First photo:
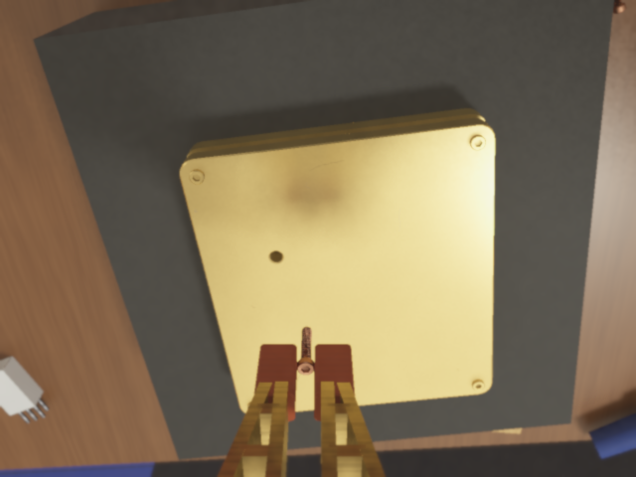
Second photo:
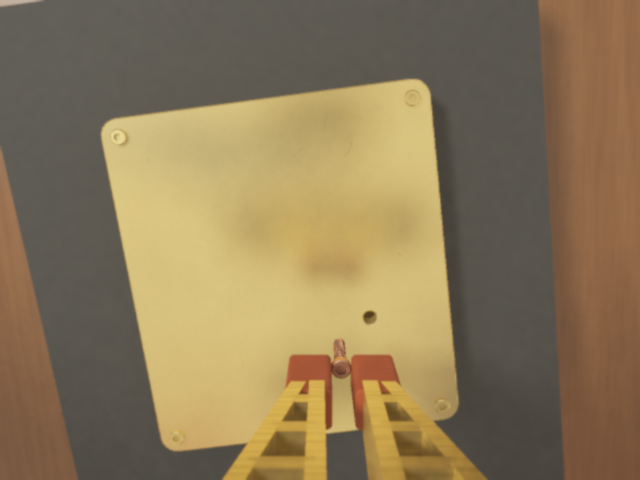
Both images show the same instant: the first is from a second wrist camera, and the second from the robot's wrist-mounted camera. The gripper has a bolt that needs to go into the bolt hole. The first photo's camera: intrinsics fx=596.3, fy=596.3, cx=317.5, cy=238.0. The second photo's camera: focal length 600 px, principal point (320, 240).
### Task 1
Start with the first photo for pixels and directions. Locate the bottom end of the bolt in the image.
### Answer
(306, 330)

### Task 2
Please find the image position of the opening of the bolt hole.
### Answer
(276, 257)

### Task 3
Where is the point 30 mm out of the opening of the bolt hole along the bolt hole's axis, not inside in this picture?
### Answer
(269, 309)

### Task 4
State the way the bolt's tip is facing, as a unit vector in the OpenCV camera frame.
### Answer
[0.00, -0.48, 0.88]

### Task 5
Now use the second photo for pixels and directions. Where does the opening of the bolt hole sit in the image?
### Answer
(369, 318)

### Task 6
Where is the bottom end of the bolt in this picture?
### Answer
(338, 343)

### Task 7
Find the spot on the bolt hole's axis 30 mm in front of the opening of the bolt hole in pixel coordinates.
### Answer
(379, 354)

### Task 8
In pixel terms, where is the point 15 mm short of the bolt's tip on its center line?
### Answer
(341, 366)

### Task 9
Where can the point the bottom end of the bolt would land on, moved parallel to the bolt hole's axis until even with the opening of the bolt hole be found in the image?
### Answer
(335, 303)

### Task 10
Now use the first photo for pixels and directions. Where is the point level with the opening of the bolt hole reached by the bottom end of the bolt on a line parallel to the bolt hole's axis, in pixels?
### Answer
(308, 269)

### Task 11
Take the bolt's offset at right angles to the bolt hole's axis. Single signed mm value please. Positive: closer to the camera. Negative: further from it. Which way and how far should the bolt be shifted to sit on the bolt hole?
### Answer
3.8

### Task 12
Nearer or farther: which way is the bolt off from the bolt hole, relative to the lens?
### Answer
Farther

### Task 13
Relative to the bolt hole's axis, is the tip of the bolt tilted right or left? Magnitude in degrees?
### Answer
0.0 deg

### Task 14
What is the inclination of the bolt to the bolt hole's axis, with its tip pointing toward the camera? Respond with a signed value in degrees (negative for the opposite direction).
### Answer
0.2
